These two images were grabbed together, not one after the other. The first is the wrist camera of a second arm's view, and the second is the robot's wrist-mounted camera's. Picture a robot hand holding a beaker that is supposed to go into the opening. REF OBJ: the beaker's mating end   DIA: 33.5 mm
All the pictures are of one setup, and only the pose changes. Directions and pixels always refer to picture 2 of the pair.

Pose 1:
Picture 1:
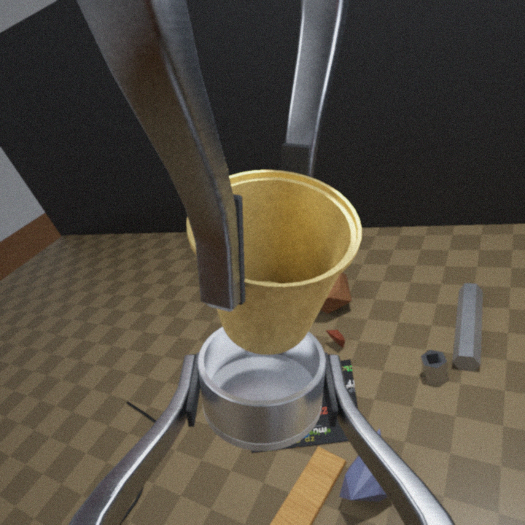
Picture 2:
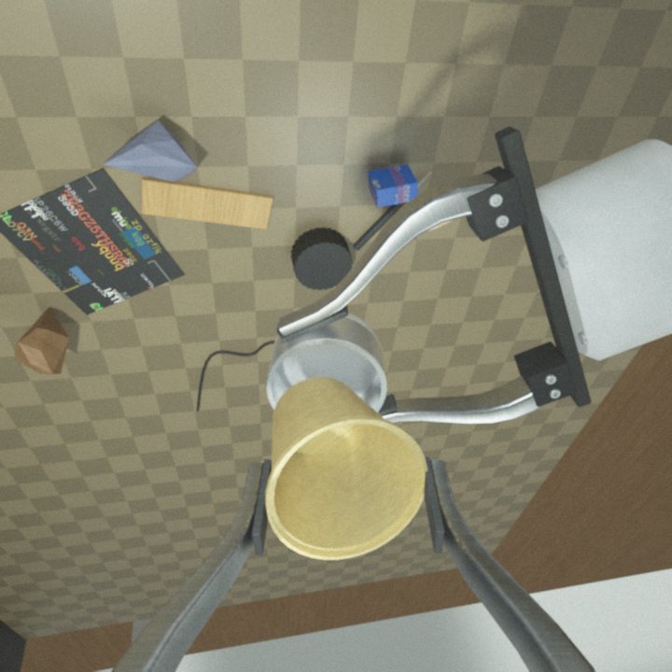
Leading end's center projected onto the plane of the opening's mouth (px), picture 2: (318, 389)

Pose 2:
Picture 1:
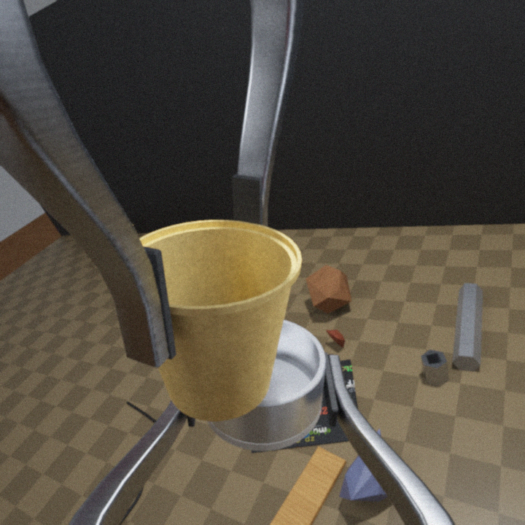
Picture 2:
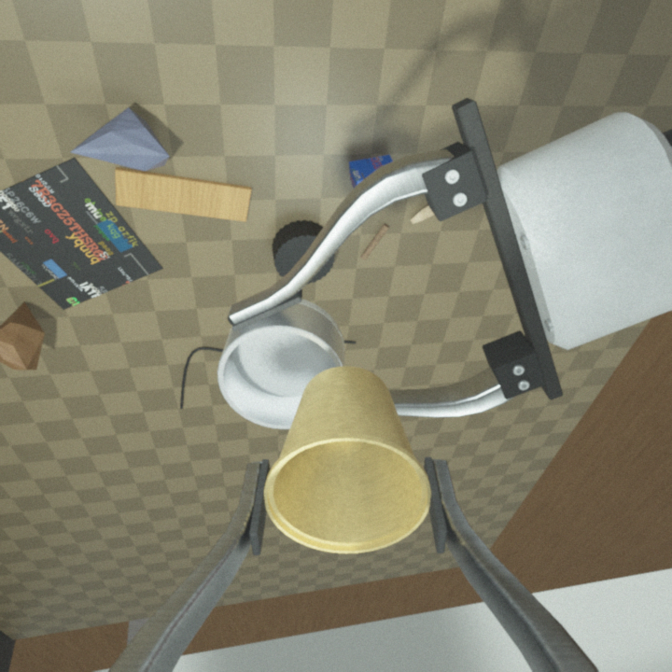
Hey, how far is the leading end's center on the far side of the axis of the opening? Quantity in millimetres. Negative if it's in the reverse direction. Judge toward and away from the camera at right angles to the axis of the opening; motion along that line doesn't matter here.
+2
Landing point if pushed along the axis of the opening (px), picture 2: (345, 389)

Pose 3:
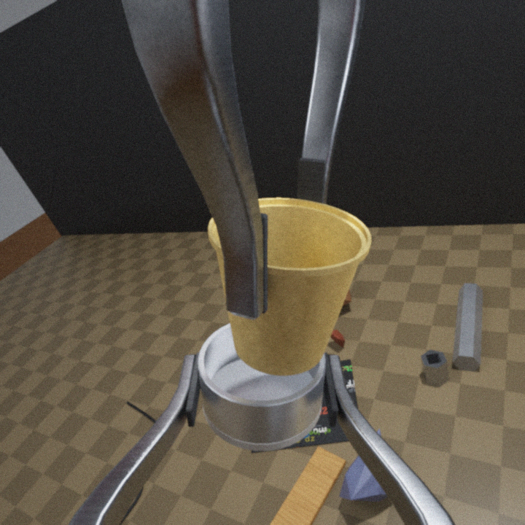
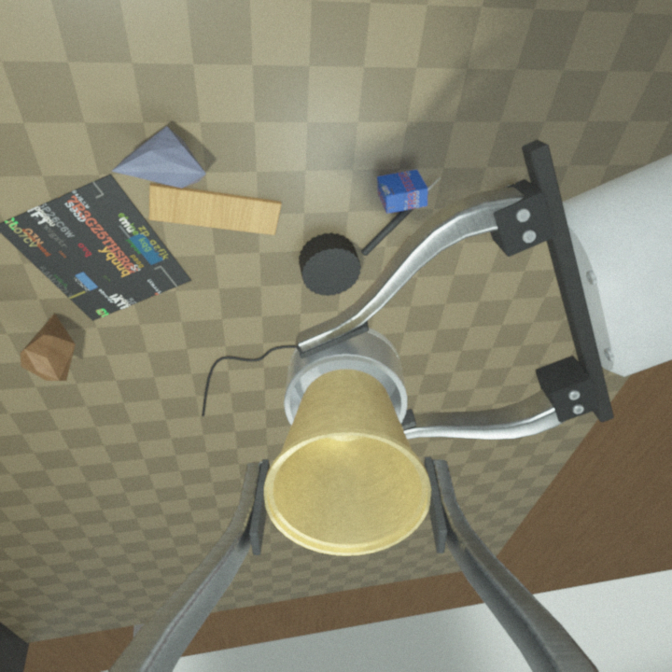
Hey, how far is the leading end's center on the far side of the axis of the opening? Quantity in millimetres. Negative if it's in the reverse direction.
-7
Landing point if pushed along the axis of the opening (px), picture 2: (345, 392)

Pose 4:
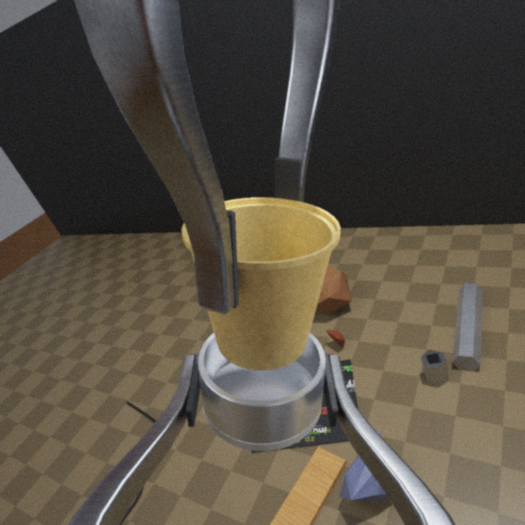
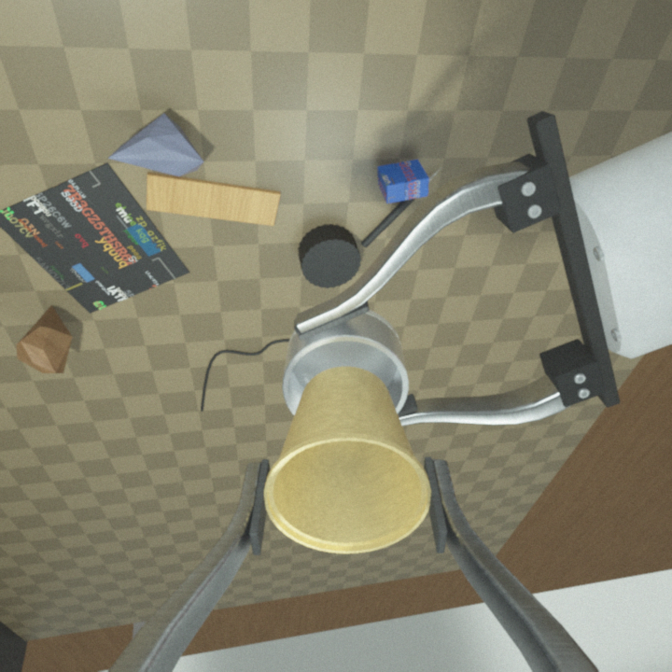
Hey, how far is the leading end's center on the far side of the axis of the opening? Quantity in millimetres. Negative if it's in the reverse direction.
0
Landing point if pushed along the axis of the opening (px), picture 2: (345, 389)
